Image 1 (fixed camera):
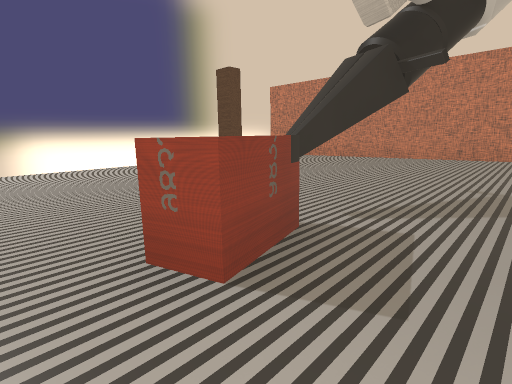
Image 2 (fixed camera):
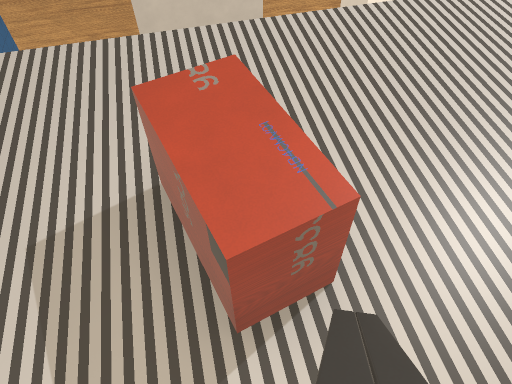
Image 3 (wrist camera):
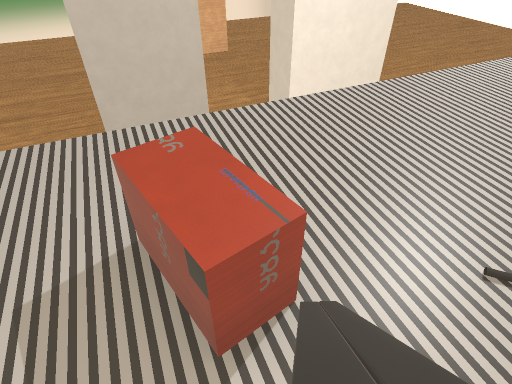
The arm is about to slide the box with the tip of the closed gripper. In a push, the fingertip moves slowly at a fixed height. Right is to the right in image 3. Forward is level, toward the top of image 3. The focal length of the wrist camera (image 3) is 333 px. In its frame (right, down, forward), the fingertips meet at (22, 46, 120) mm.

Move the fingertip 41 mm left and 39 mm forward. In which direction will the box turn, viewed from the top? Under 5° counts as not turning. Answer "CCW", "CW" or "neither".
CW

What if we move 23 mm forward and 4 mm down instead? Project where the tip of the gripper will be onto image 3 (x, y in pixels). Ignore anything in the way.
(308, 274)

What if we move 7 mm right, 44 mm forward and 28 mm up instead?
(326, 183)
